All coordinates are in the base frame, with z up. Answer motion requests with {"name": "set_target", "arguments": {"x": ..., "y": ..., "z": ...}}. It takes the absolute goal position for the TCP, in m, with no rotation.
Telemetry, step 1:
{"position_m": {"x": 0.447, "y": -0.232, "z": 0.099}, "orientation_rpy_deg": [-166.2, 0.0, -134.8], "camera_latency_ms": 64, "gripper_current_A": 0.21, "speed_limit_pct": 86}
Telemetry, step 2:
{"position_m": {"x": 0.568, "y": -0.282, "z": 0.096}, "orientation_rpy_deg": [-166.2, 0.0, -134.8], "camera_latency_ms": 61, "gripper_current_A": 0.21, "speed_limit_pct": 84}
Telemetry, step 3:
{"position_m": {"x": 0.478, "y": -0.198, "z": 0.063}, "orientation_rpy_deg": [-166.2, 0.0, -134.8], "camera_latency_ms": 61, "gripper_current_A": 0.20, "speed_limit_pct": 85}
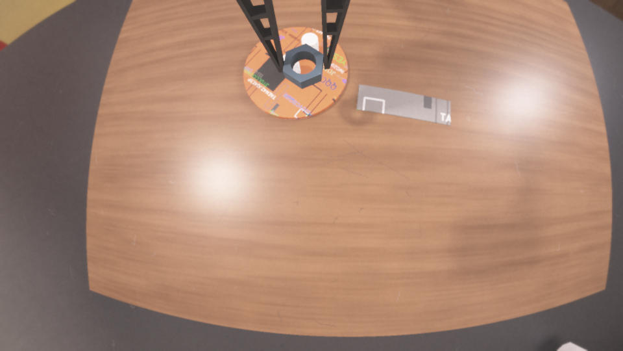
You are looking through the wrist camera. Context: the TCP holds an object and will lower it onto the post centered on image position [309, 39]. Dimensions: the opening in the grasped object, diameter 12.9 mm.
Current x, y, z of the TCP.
{"x": 0.478, "y": -0.198, "z": 0.063}
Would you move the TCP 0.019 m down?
{"name": "set_target", "arguments": {"x": 0.478, "y": -0.198, "z": 0.044}}
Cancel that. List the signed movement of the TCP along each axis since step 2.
{"x": -0.090, "y": 0.084, "z": -0.033}
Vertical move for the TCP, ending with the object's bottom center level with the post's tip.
{"name": "set_target", "arguments": {"x": 0.478, "y": -0.198, "z": 0.029}}
